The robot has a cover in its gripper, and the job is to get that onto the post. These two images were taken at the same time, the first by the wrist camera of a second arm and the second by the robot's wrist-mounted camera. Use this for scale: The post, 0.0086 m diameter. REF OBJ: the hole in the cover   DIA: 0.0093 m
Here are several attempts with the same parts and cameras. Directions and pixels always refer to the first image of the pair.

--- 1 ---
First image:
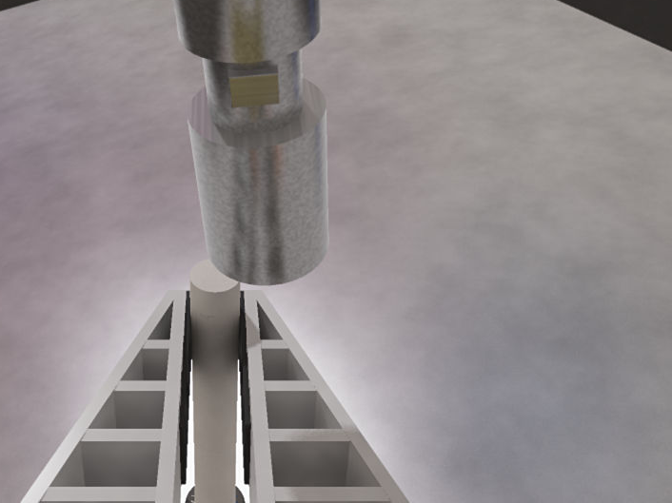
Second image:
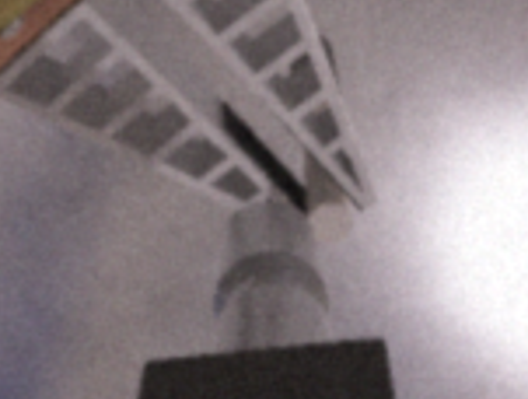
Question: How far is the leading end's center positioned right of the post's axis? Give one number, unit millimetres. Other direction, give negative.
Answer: 8.1

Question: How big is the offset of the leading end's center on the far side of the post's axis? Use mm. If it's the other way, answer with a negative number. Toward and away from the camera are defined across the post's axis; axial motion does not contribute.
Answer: -9.2

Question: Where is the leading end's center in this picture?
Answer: (267, 242)

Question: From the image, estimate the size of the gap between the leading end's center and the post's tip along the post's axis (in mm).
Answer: 14.5

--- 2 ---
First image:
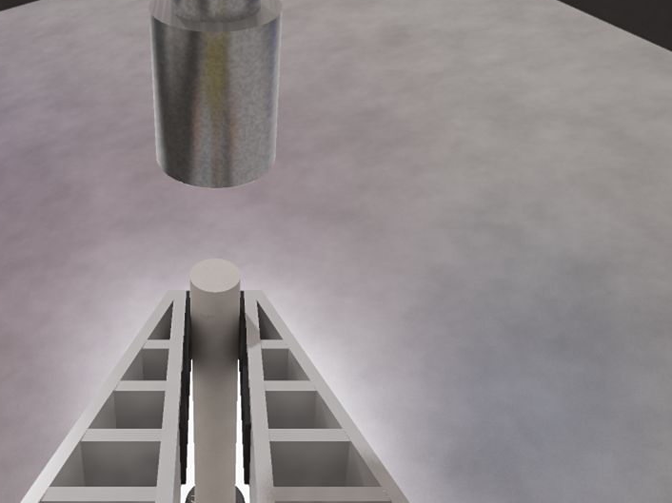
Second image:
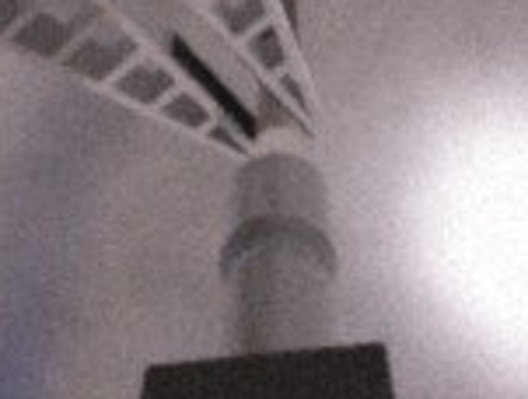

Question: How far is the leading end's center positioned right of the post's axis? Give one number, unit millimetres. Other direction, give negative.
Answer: 0.1

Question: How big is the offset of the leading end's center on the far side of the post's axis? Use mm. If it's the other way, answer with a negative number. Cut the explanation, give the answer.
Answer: -0.2

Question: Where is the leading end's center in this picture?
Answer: (215, 156)

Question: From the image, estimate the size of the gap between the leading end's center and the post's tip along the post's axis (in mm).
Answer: 23.8
